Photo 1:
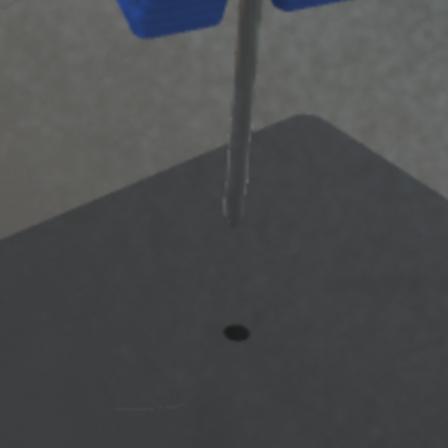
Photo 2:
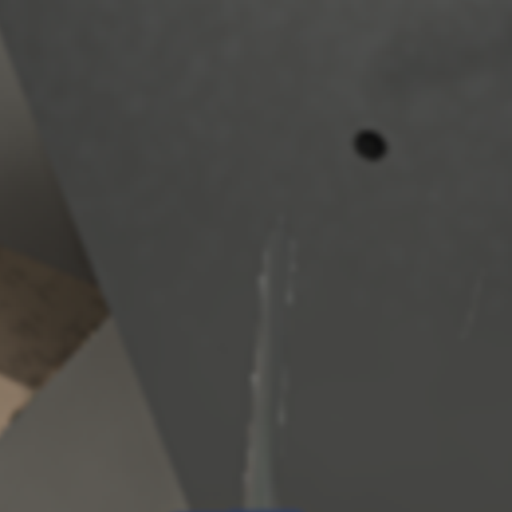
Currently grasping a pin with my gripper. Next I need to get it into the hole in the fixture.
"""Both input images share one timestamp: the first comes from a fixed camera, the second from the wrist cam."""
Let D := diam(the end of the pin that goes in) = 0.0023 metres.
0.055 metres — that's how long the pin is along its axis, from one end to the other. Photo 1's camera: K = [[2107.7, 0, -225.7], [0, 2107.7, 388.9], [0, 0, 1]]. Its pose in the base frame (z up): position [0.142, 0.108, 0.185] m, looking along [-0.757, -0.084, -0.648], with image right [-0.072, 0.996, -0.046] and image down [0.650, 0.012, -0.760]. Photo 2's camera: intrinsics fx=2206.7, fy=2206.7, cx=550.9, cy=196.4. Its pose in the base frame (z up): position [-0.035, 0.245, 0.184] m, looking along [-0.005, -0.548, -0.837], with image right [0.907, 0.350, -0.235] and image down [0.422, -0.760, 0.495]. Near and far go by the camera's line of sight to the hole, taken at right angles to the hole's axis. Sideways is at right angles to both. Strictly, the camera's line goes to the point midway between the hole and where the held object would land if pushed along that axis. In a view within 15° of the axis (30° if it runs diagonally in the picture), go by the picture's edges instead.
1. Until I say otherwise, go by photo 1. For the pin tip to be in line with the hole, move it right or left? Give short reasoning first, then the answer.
Tip at [232, 228], hole at [236, 332]
Gap along the axis ≈ 12.7 mm
Pushed straight in, it lands at [222, 315]
Its miss has a component of 16.3 px left
Scale that way ≈ 8.72 px/mm
Offset = 16.3 / 8.72 = 1.9 mm
So: right

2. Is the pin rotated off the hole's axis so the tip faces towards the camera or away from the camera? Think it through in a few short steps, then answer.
If it were straight, the pin would be seen about 54° from end-on
It's seen about 35° from end-on
Its rear end leans 54 - 35 = 19° towards the camera, so its tip points away from the camera
So: away

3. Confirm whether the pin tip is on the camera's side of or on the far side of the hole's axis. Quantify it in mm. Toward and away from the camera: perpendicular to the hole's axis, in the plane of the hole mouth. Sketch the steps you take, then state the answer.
Photo 1: tip at [232, 228], hole at [236, 332]
Photo 2: tip at [281, 217], hole at [370, 145]
Let g be the gap along the axis, d the offset away from photo 1's camera, and s the offset to the right in photo 1
s ≈ -1.9 mm
In photo 1 it looks 11.7 mm out along the axis: 0.78 g + 0.62 d = 11.7
In photo 2 it looks -2.9 mm across the axis (right is positive): -1.0 d + 0.01 s = -2.9
Solving: g = 12.7 mm, d = 2.9 mm
So: far side, 2.9 mm
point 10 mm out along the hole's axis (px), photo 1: [245, 264]
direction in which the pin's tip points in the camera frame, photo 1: [0.14, 0.51, 0.85]
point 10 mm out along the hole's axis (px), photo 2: [332, 203]
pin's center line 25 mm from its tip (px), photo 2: [265, 447]
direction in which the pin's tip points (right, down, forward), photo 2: [-0.04, -0.66, 0.75]
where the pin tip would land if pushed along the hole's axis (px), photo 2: [331, 142]

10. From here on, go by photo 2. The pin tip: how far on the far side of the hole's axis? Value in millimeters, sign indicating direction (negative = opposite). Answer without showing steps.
1.9

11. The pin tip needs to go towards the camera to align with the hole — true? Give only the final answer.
yes
